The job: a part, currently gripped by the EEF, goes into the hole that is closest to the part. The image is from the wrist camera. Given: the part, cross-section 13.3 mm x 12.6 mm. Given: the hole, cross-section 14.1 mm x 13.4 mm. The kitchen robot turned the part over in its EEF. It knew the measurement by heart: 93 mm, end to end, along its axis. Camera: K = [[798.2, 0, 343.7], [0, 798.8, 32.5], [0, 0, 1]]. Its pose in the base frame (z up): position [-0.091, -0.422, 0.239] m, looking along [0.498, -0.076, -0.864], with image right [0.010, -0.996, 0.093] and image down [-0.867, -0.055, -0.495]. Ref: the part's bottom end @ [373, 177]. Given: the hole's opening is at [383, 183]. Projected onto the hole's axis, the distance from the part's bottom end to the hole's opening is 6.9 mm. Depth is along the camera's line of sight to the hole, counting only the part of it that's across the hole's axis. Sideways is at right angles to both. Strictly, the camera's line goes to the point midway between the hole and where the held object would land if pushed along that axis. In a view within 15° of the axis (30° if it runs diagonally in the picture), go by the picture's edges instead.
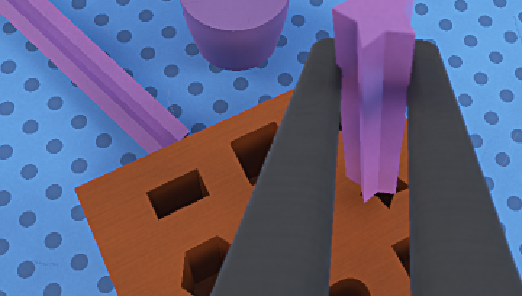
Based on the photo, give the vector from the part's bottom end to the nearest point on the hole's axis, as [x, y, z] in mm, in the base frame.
[1.1, -3.5, 0.0]

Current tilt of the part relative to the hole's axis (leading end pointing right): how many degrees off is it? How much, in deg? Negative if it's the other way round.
5

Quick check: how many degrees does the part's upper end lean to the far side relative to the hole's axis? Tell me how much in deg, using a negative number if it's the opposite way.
-6

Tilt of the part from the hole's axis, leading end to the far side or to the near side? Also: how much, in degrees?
6° to the far side

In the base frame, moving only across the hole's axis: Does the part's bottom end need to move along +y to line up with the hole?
No
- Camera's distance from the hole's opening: 21.5 cm
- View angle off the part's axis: 16°
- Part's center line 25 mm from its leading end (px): [374, 147]

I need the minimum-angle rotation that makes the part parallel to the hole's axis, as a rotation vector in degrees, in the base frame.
[7, 4, 0]

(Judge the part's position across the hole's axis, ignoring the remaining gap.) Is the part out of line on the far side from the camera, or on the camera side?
On the camera side, 2 mm.
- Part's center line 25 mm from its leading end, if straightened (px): [387, 140]
